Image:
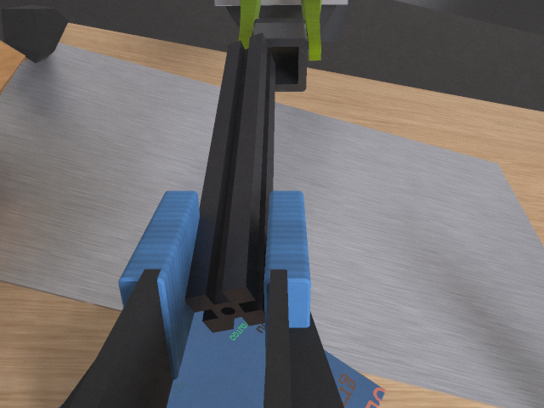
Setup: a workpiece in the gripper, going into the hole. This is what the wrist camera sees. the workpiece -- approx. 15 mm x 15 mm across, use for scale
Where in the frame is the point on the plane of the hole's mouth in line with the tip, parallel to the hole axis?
(252, 53)
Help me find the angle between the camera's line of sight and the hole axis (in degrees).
21°
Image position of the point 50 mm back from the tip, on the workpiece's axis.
(245, 124)
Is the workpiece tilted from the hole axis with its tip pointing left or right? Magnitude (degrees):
Left, 1°
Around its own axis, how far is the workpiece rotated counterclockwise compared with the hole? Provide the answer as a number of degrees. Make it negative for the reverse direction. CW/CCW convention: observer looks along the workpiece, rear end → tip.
20
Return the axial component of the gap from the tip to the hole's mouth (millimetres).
1.9 mm
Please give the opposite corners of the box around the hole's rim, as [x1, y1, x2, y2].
[259, 46, 298, 84]
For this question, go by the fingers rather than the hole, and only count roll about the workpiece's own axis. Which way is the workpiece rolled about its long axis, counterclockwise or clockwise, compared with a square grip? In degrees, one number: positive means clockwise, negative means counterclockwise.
-20
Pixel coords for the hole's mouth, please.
(279, 66)
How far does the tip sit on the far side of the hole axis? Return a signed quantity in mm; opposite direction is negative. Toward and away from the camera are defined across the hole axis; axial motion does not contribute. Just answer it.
-4.3
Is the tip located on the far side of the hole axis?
No
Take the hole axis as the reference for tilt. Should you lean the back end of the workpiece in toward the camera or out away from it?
toward
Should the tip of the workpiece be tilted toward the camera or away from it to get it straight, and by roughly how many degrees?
Away from the camera, 7°
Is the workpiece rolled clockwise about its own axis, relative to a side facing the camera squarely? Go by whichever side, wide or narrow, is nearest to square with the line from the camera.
No
